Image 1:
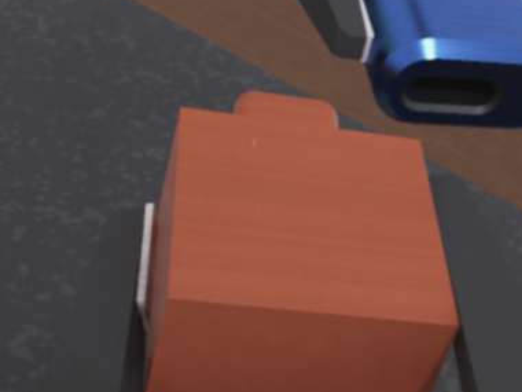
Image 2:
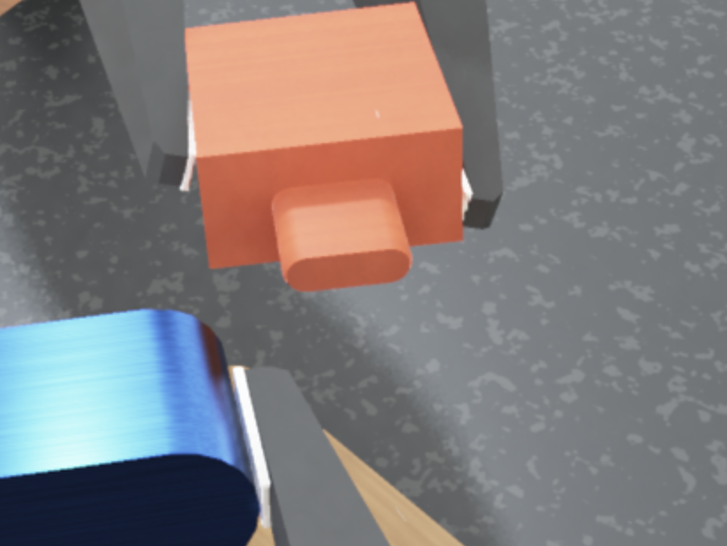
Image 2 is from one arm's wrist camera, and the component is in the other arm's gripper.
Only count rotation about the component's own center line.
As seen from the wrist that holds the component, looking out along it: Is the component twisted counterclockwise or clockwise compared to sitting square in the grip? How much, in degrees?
clockwise, 17°
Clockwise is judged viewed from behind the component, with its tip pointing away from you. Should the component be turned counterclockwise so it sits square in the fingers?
yes
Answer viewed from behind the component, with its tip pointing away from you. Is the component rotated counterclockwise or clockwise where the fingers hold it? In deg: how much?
clockwise, 17°
